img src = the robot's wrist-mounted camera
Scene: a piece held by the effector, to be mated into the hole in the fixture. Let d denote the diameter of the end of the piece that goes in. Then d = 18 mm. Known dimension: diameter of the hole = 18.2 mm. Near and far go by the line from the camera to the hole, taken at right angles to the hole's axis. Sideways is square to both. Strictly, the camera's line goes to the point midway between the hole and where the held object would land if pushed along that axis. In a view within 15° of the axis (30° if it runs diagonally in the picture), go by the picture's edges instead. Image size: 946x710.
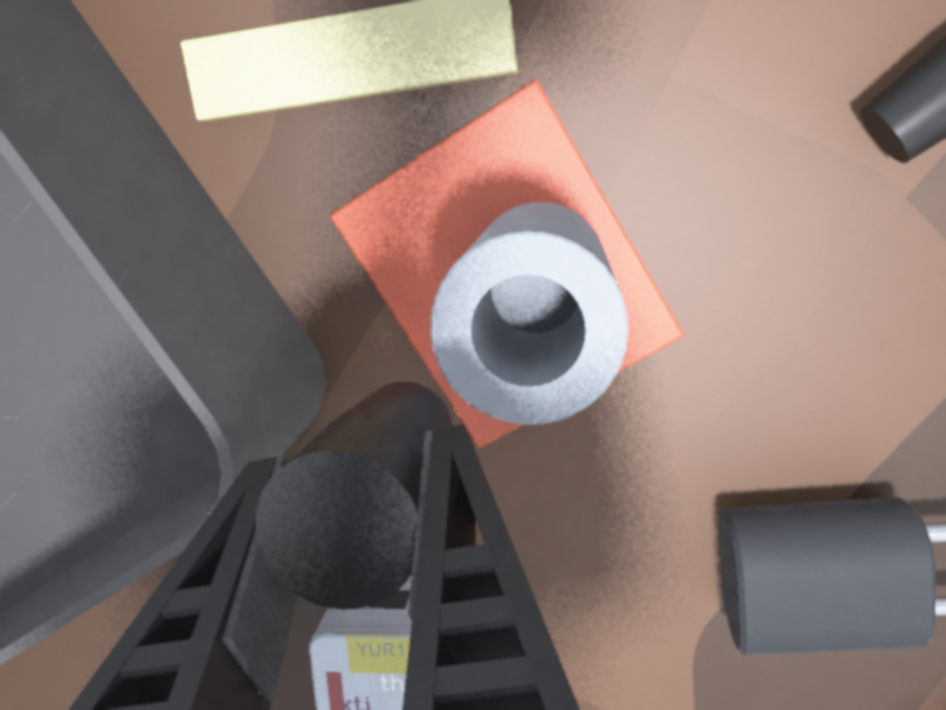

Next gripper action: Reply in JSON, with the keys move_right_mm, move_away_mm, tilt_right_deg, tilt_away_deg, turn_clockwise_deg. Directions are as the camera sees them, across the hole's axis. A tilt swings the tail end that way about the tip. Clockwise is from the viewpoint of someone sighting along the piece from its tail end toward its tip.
{"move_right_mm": 12.1, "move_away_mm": -20.3, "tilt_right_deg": 1, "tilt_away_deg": 1, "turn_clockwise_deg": 0}
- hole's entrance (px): (527, 331)
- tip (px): (405, 426)
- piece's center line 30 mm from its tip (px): (357, 501)
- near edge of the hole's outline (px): (550, 278)
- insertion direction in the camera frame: [0.11, -0.25, 0.96]
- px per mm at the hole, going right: 6.3
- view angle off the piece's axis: 21°
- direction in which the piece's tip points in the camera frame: [0.12, -0.22, 0.97]
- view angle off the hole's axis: 13°

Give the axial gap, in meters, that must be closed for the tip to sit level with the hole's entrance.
Can't tell exactly when looking along the axis: roughly 0.0000 to 0.0100 m. A side view would settle it.
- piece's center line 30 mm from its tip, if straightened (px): (360, 508)
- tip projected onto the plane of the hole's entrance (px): (413, 413)
